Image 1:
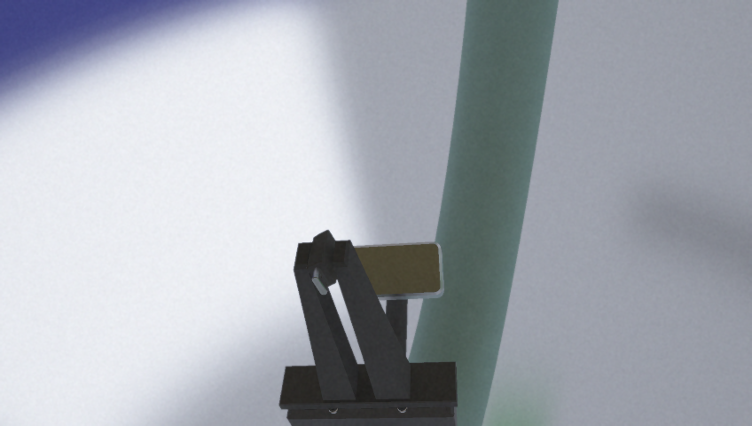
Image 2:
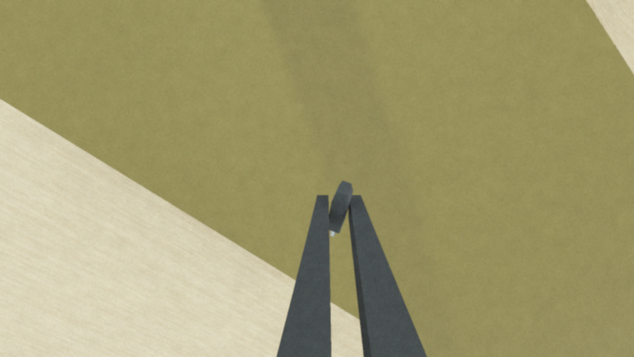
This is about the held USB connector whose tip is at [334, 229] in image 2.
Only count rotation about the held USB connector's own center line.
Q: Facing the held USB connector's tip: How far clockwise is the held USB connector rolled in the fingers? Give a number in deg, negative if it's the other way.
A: -21
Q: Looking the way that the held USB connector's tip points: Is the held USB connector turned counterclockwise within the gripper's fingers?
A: no
